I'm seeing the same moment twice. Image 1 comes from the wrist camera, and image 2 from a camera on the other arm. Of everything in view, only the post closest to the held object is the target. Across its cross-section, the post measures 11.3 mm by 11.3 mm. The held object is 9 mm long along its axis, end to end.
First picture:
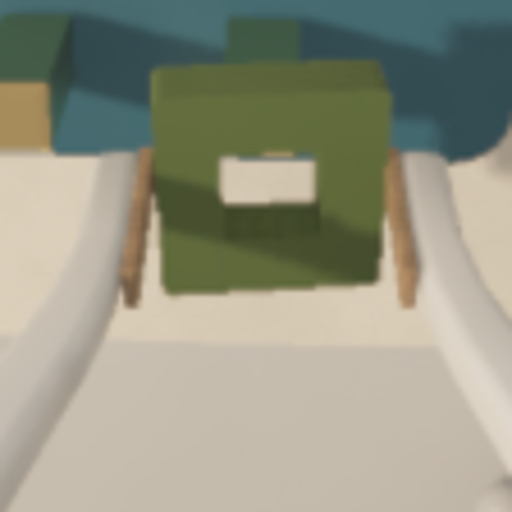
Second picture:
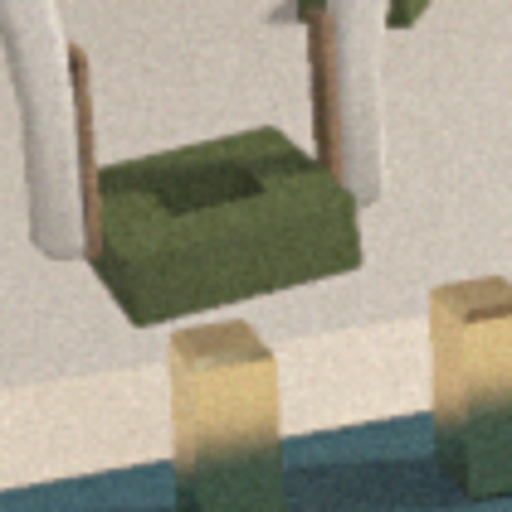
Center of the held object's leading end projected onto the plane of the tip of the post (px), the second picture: (217, 342)
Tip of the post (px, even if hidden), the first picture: (260, 127)
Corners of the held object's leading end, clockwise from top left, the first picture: (150, 66), (380, 57), (371, 247), (161, 258)
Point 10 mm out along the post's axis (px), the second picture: (217, 264)
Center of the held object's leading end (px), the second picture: (213, 253)
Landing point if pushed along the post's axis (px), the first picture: (267, 118)
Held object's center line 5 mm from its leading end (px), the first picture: (269, 181)
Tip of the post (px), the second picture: (221, 337)
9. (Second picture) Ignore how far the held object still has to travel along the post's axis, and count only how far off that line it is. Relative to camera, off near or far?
Near
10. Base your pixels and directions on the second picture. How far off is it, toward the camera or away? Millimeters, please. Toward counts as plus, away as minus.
+2 mm
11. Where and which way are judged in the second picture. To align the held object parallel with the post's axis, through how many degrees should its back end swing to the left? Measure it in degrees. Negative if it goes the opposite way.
-5
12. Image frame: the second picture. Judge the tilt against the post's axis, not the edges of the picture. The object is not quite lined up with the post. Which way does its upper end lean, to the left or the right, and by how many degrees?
To the left, 5°
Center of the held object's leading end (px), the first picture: (266, 162)
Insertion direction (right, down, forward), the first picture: [0.00, -0.51, 0.86]
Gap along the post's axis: 12 mm
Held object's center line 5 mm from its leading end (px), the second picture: (208, 217)
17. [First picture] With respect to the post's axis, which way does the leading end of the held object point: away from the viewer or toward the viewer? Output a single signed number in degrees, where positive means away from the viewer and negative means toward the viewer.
0
